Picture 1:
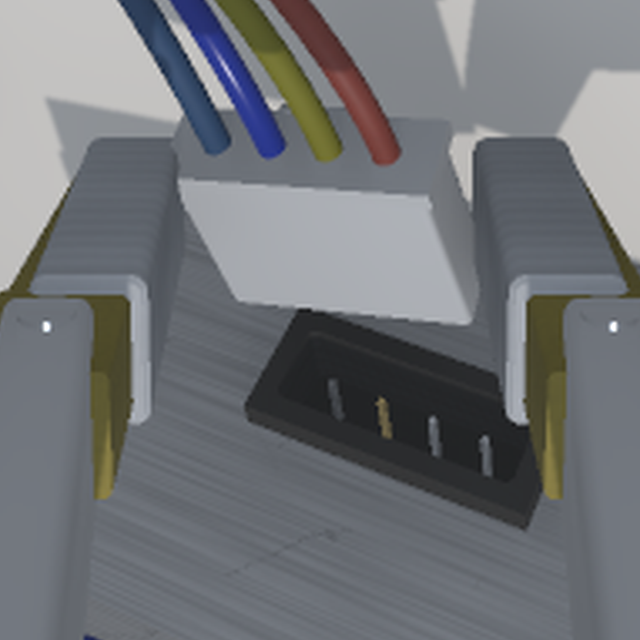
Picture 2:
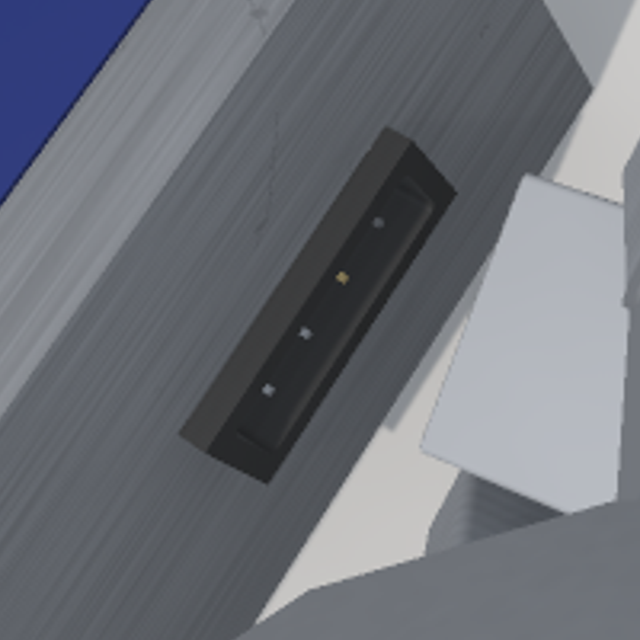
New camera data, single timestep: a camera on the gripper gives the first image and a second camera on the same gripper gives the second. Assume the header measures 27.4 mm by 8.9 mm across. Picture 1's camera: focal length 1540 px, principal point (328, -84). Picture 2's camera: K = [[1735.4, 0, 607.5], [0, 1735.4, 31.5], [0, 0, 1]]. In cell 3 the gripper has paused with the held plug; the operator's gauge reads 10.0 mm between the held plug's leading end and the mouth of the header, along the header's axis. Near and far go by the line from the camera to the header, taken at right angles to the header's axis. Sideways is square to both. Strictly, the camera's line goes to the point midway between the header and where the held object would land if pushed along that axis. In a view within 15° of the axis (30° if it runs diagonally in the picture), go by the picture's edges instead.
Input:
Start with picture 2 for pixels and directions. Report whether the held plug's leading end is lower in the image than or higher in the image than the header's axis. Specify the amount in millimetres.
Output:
Higher, 6.8 mm

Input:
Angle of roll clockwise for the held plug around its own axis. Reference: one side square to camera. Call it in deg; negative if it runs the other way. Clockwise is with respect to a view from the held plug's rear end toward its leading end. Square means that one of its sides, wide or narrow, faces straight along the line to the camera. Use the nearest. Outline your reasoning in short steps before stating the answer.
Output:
Across its leading end, its midline runs from (436, 455) to (540, 180)
Square to the camera, that would run from (436, 455) to (540, 180)
So it's rolled about 0°
Final answer: 0

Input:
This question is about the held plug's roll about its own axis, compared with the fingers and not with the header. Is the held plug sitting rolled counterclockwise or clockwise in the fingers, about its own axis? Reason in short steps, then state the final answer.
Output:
Across its leading end, its midline runs from (436, 455) to (540, 180)
Square in the fingers, that would run from (456, 453) to (522, 177)
So it's rolled about 16° clockwise
Final answer: Clockwise

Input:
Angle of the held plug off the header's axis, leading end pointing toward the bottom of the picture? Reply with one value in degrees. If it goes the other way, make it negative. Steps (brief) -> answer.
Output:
Leading end at (489, 316)
10 mm back along its center line: (581, 350)
If it were straight, that would be at (576, 366)
The difference has a component of 16.0 px toward the top of the picture
At about 11.14 px/mm, that's 16.0 / 11.14 = 1.4 mm
Its rear end leans asin(1.4 / 10) = 8° that way, so its leading end points toward the bottom of the picture
Final answer: 8

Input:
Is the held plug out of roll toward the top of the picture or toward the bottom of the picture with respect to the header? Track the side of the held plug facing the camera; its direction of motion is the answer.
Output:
Down

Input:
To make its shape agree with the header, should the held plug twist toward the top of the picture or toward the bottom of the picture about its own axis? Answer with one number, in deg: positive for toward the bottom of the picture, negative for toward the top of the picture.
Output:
-9

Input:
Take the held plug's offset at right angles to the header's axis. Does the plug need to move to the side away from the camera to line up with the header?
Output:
No

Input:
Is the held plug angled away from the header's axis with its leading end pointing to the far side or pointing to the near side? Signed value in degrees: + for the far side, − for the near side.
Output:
4

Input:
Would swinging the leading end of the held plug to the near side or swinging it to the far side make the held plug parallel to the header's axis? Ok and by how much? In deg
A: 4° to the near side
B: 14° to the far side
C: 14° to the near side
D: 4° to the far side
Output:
A

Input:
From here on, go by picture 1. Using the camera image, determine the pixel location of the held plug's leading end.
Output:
(359, 280)

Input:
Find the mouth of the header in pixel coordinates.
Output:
(405, 402)

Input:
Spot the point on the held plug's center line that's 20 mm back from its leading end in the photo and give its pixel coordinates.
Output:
(307, 165)

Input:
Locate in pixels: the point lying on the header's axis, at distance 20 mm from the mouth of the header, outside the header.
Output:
(389, 293)

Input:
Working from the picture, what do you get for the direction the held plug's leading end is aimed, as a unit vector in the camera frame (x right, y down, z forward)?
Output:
[0.27, 0.72, 0.64]

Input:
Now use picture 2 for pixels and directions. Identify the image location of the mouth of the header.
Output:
(339, 314)

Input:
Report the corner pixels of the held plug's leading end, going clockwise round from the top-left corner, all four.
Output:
(523, 170), (557, 191), (456, 459), (415, 450)

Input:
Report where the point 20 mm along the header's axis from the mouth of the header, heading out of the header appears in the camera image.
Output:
(515, 420)

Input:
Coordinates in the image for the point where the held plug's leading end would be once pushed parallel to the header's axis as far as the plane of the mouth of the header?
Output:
(406, 267)

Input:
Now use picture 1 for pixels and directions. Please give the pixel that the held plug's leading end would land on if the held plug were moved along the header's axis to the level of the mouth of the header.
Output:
(368, 333)

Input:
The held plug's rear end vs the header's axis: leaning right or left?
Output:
Left

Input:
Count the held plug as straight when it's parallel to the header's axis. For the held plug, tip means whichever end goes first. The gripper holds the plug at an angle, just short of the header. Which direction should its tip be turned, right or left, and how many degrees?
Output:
Left, 9 degrees

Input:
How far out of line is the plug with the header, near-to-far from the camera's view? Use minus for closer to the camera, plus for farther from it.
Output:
+9.3 mm
